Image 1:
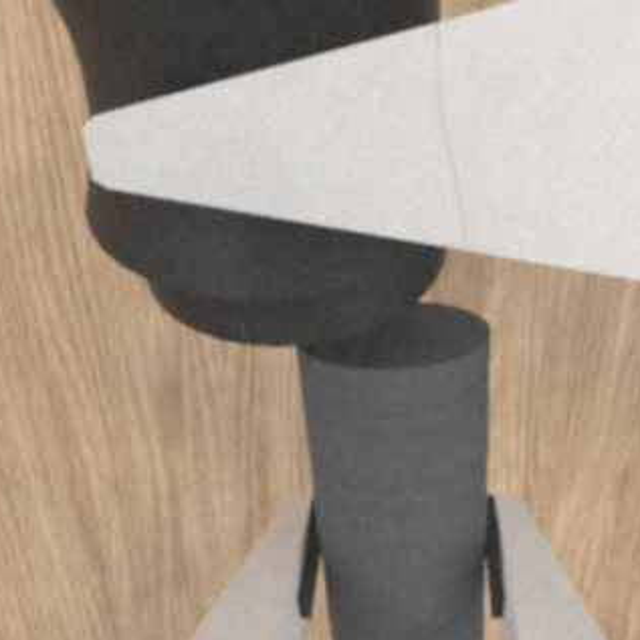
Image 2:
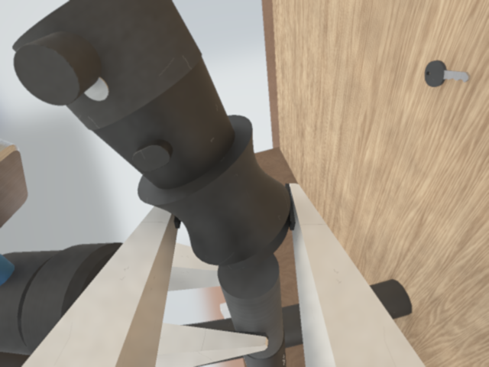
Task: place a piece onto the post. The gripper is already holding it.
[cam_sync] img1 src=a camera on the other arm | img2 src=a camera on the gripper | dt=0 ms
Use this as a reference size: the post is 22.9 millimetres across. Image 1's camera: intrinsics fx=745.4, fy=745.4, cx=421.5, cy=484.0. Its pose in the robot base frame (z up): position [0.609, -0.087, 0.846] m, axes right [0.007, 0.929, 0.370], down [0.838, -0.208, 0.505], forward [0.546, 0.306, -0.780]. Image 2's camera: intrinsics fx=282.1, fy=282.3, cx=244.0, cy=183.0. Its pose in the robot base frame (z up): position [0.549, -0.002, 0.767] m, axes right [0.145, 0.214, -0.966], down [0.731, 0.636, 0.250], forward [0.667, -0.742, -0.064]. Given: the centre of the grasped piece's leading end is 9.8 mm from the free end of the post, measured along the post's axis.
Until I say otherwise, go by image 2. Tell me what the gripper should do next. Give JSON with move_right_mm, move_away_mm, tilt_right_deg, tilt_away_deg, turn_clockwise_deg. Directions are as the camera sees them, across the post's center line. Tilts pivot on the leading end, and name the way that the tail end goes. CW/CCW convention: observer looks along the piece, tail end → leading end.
{"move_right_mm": -2.6, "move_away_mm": -9.7, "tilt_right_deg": 19, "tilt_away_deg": -6, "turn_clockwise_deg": 0}
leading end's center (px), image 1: [297, 249]
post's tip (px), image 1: [393, 331]
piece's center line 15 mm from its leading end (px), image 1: [274, 111]
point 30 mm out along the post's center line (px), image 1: [378, 32]
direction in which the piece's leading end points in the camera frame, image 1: [0.01, 0.62, 0.78]
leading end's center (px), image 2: [248, 230]
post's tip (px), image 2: [248, 269]
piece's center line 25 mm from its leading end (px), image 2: [214, 183]
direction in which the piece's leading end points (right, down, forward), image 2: [0.45, 0.70, 0.56]
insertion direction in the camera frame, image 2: [0.12, 0.74, 0.66]
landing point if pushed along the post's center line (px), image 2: [250, 246]
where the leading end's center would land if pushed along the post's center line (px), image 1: [307, 334]
